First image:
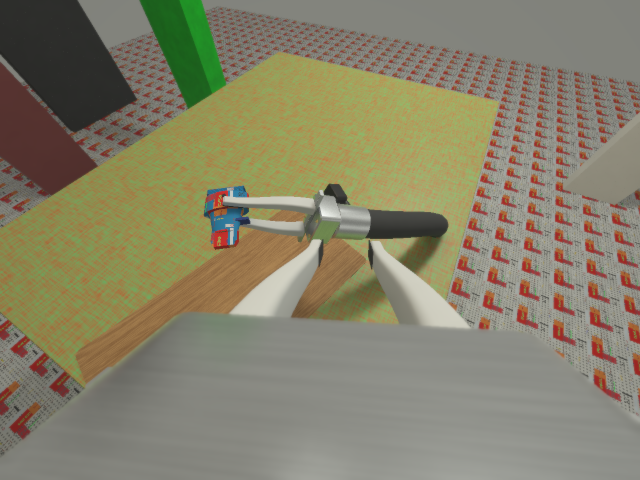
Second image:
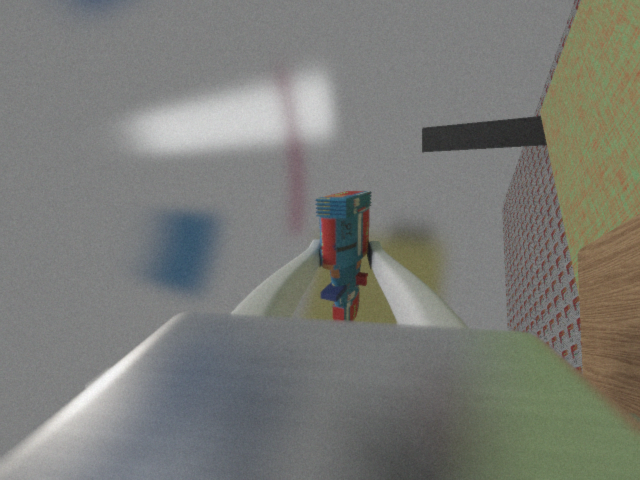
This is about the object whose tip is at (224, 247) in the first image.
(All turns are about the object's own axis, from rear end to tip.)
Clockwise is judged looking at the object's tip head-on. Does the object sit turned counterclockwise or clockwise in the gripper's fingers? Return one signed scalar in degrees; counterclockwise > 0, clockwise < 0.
+21
